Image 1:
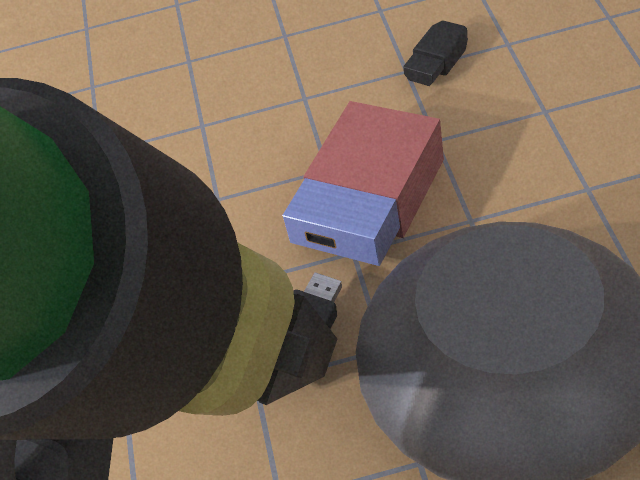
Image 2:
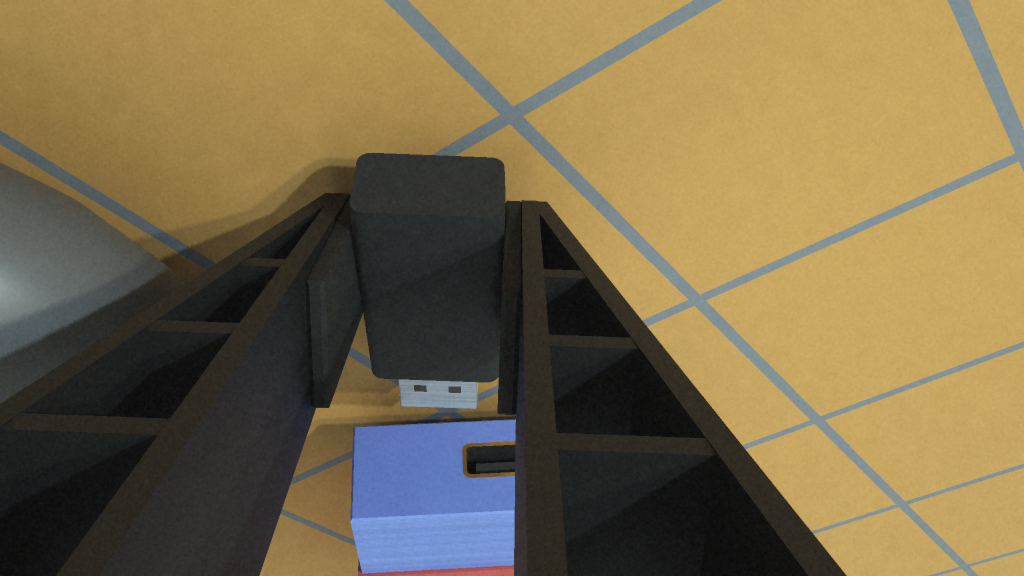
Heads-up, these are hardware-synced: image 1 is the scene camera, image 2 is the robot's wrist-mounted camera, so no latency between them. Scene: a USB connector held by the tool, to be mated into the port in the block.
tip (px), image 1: (328, 279)
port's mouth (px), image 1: (320, 239)
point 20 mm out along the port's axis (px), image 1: (299, 276)
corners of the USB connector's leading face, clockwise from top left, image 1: (314, 271), (341, 280), (342, 287), (315, 278)
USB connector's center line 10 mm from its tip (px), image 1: (318, 298)
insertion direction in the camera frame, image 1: [0.42, -0.73, 0.54]
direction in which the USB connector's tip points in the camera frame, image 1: [0.42, -0.73, 0.54]
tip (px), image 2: (439, 396)
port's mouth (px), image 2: (504, 458)
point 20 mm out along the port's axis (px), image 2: (507, 396)
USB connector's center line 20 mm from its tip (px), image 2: (435, 322)
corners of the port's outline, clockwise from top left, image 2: (466, 447), (539, 443), (542, 470), (467, 474)
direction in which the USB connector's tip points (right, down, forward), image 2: [-0.03, 0.61, 0.79]
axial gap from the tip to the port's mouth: 16 mm
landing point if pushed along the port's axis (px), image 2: (442, 444)
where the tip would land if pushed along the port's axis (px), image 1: (344, 250)
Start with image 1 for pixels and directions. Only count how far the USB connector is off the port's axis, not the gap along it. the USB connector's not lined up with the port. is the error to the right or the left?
to the right
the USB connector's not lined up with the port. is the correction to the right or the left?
to the left
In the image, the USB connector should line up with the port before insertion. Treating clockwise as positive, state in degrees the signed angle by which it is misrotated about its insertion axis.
+5.4°
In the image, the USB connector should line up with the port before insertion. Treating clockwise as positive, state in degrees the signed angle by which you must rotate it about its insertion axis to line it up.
-5.4°
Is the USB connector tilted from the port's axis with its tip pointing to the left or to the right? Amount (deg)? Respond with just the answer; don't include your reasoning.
0.0 deg
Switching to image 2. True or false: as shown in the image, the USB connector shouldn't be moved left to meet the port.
True
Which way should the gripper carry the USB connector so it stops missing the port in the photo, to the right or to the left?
It should carry it to the right.
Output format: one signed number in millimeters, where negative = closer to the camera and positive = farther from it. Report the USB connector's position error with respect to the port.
3
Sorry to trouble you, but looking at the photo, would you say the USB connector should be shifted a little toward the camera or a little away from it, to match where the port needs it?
toward
